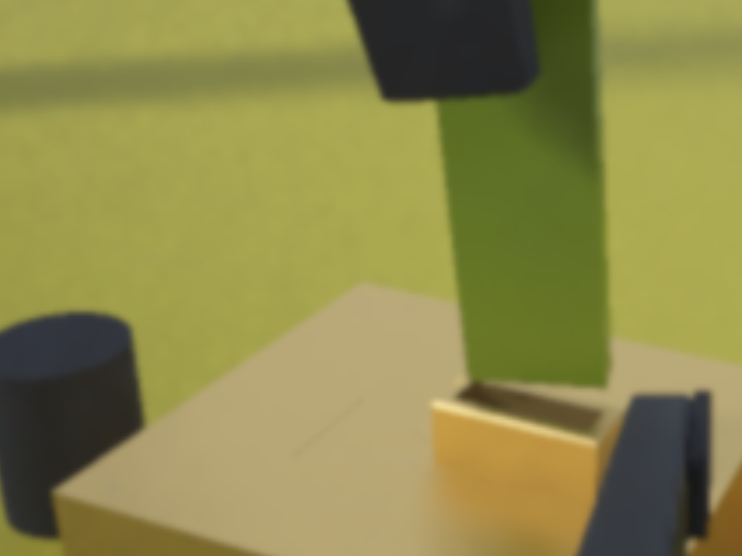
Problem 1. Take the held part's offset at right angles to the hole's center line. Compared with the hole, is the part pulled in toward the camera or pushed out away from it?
Pushed out
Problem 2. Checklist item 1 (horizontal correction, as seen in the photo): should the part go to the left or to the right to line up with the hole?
Left
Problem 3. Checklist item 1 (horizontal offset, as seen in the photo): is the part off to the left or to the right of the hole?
Right
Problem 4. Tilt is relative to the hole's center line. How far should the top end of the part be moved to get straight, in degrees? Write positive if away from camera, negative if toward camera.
+8°
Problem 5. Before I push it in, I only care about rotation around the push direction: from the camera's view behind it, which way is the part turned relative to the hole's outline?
Counterclockwise
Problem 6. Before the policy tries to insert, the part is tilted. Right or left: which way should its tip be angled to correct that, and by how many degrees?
Left, 4 degrees
